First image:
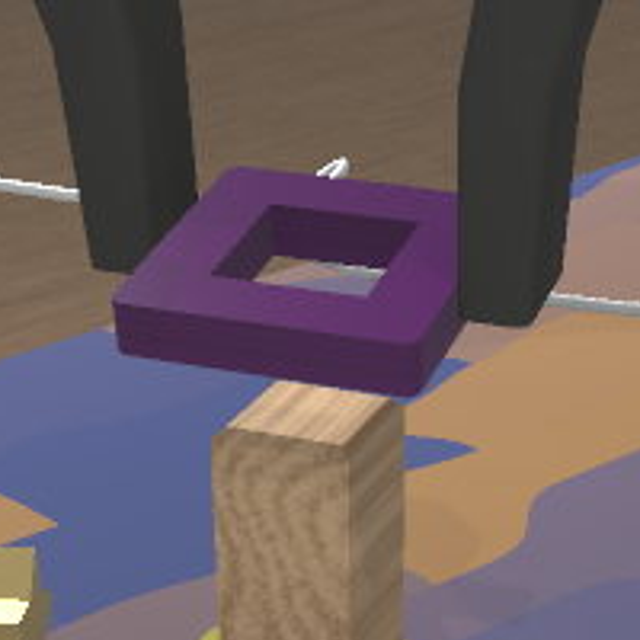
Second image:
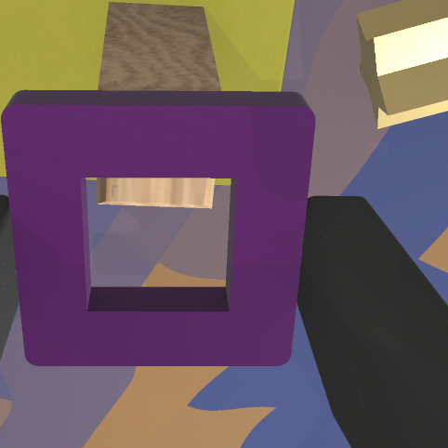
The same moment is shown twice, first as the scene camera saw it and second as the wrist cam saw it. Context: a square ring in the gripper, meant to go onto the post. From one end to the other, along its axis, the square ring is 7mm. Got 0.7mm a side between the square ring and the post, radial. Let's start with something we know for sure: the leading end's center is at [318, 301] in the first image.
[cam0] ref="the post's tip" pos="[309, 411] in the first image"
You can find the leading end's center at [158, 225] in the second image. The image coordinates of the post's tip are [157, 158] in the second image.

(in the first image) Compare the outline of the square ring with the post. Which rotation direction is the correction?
Clockwise
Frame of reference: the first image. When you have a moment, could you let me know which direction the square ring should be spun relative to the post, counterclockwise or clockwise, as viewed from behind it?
Clockwise
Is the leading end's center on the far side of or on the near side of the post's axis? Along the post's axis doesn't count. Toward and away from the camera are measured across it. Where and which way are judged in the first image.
far side
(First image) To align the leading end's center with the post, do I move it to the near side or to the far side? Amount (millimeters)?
3.7 mm to the near side
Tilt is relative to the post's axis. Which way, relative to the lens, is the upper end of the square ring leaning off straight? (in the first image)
Toward the lens
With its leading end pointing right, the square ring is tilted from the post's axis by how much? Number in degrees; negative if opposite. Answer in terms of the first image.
2
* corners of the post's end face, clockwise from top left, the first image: [226, 425], [278, 380], [389, 397], [341, 445]
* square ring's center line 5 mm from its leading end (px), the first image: [317, 266]
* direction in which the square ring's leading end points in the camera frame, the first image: [0.05, 0.76, 0.64]
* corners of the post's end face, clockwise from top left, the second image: [107, 108], [212, 113], [203, 204], [106, 201]
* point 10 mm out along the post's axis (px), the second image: [158, 189]
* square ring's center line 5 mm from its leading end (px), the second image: [158, 240]
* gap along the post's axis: 13.8 mm
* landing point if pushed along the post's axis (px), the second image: [157, 180]
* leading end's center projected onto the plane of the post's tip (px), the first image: [320, 400]
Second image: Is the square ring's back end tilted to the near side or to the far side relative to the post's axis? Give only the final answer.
near side
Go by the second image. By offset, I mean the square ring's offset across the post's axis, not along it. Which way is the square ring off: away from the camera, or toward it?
away
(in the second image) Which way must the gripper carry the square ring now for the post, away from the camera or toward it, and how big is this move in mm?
Toward the camera, 4.0 mm.
